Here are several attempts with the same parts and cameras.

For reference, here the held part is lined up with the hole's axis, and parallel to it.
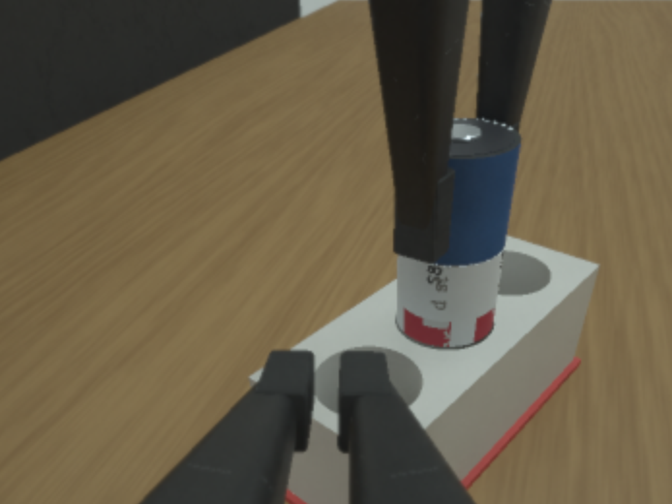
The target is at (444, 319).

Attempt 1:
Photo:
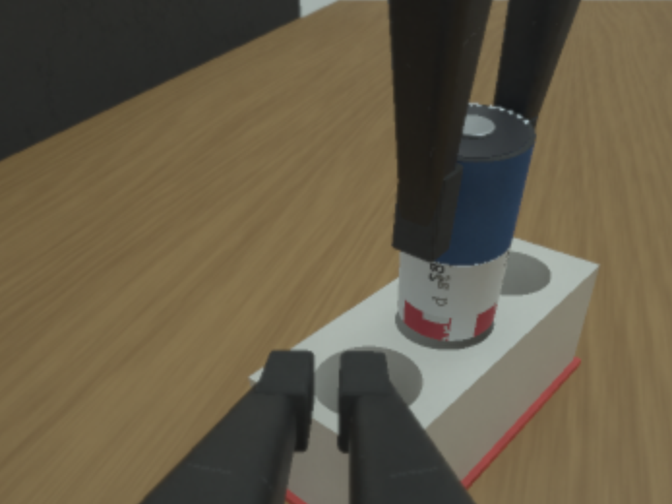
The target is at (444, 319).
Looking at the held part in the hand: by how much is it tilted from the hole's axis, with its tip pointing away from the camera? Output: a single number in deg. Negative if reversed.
7

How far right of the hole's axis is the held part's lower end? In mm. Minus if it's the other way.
0

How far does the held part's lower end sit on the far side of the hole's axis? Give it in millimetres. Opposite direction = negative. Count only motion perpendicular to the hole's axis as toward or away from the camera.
0
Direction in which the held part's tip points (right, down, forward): [0.02, 0.67, 0.75]

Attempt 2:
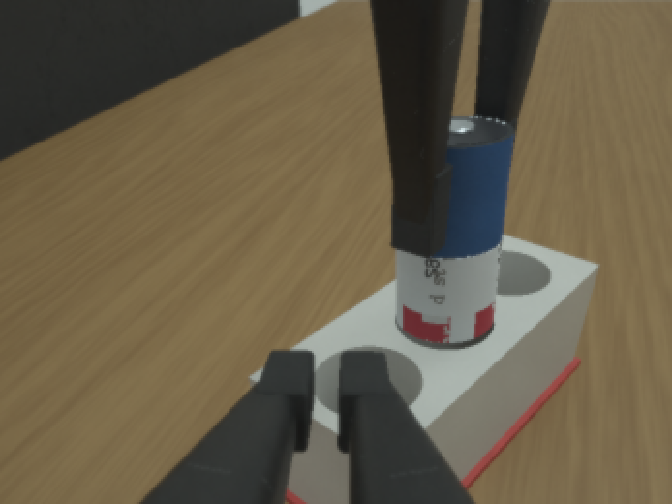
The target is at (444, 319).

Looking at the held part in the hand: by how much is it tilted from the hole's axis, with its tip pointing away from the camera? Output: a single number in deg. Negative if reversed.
-3

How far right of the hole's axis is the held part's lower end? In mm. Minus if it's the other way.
0

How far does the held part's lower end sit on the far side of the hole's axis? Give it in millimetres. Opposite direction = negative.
0
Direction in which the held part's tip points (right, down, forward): [0.06, 0.79, 0.61]

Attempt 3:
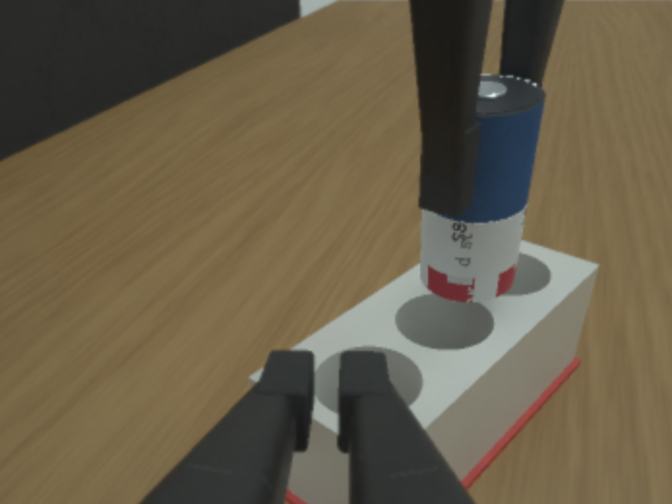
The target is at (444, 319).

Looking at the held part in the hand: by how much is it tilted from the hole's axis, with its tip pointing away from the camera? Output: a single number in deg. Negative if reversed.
4

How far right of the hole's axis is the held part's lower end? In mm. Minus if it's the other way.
6

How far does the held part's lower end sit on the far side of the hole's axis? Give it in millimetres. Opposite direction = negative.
17
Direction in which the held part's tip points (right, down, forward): [0.06, 0.71, 0.70]
